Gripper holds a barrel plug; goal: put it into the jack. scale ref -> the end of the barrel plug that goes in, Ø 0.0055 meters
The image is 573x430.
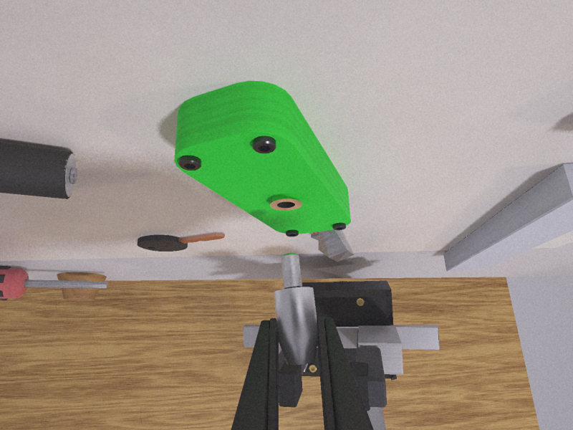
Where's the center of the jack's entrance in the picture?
[286, 204]
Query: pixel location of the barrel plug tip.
[289, 254]
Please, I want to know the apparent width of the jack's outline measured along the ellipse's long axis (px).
18
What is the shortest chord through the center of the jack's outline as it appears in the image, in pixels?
6
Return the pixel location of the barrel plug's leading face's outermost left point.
[283, 254]
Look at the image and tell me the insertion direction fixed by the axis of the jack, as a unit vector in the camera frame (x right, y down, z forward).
[-0.03, -0.95, 0.31]
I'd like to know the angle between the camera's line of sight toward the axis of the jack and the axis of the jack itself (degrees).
69
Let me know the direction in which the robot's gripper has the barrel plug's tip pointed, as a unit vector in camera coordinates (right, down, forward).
[-0.10, -0.95, 0.31]
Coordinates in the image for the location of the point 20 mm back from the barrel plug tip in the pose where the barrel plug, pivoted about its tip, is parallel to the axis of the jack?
[291, 322]
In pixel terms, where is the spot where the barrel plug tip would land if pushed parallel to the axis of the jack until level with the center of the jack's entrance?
[287, 205]
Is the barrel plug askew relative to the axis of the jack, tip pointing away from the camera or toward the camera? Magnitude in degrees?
0°
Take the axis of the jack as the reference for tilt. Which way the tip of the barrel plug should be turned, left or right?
It should be turned to the right.
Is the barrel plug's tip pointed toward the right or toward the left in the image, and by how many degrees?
Toward the left, 4°
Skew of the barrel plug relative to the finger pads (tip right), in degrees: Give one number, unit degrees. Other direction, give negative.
-4
